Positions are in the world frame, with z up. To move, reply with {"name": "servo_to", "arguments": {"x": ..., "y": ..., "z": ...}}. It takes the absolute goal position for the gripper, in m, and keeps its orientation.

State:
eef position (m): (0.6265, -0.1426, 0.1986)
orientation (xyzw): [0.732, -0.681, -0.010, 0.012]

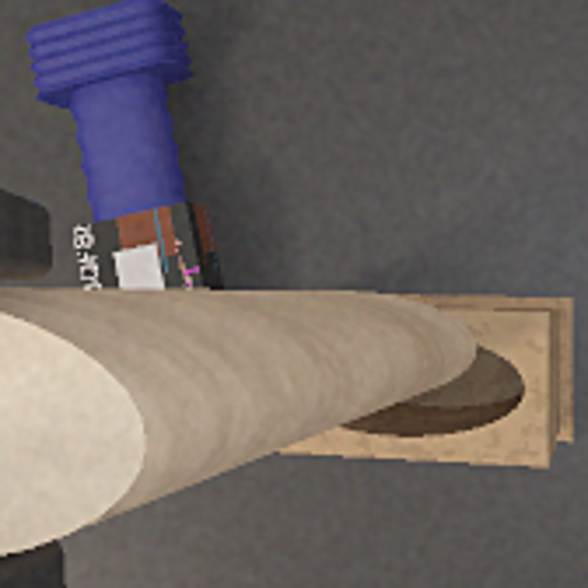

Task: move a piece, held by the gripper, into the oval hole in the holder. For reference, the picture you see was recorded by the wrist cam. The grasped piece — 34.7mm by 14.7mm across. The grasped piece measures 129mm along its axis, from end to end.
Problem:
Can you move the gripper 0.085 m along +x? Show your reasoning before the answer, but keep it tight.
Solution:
Now at (0.6265, -0.1426, 0.1986)
Move by (0.0850, 0.0000, 0.0000)
x: 0.6265 + 0.0850 = 0.7115
y: -0.1426 + 0.0000 = -0.1426
z: 0.1986 + 0.0000 = 0.1986
Answer: {"name": "servo_to", "arguments": {"x": 0.7115, "y": -0.1426, "z": 0.1986}}
